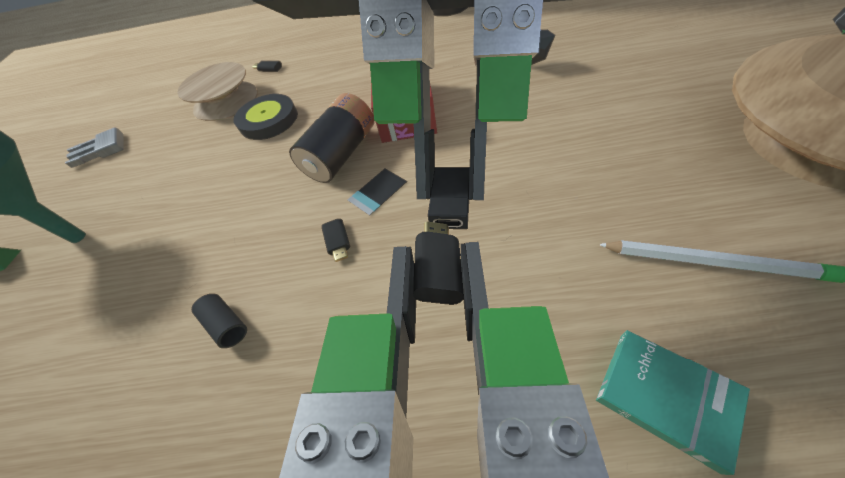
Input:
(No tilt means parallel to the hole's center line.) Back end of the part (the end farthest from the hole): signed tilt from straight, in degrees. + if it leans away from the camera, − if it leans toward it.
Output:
-9.4°
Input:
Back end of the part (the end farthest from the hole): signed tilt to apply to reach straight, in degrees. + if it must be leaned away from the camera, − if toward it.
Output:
9.4°
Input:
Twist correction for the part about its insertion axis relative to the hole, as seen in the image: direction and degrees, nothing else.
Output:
counterclockwise 15.5°
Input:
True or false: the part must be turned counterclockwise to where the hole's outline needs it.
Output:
True
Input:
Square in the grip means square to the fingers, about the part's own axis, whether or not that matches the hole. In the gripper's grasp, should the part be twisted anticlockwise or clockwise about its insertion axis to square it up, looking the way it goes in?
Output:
Anticlockwise
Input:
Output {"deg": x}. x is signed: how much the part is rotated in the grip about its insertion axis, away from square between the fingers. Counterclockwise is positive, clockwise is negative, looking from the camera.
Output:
{"deg": -15.5}
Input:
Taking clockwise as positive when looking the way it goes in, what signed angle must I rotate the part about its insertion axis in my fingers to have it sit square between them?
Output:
-15.5°
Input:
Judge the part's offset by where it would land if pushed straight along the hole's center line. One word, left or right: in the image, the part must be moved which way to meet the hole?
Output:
right
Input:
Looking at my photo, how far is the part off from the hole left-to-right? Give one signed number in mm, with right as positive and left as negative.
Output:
-3.7 mm
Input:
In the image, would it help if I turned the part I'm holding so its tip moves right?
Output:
Yes
